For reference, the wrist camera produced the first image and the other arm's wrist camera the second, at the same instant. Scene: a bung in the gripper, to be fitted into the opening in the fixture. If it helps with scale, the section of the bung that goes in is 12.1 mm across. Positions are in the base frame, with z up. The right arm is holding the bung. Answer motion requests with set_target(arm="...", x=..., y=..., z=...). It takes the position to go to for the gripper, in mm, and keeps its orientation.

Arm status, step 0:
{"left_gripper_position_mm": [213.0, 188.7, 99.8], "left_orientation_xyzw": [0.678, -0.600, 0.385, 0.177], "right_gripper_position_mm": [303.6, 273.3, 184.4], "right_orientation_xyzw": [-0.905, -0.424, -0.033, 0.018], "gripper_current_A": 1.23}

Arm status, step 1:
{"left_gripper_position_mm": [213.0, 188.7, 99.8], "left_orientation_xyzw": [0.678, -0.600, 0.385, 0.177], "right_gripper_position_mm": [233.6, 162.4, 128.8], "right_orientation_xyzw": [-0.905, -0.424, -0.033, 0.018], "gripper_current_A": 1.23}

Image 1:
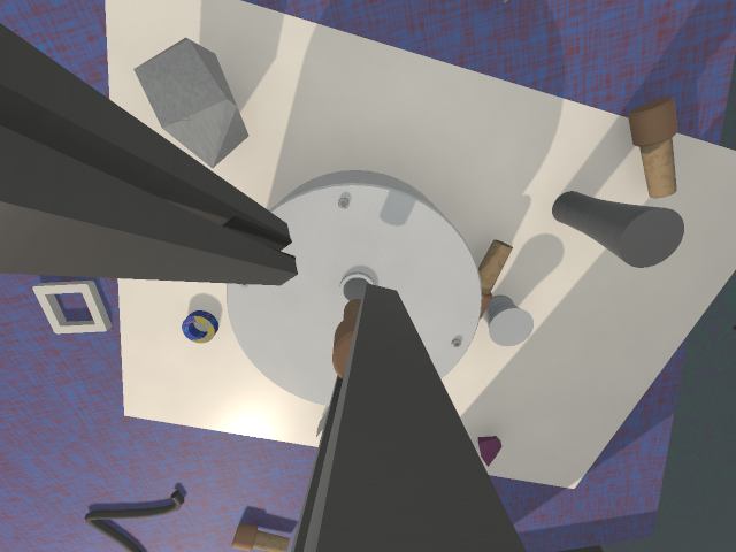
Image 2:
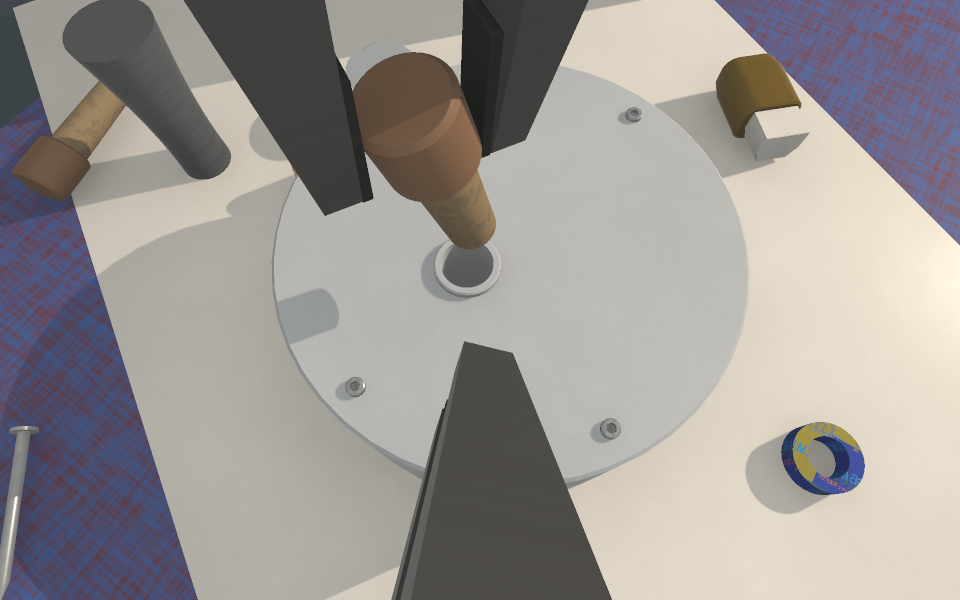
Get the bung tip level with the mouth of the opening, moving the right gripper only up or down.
set_target(arm="right", x=233.6, y=162.4, z=113.3)
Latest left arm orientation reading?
[0.678, -0.600, 0.385, 0.177]
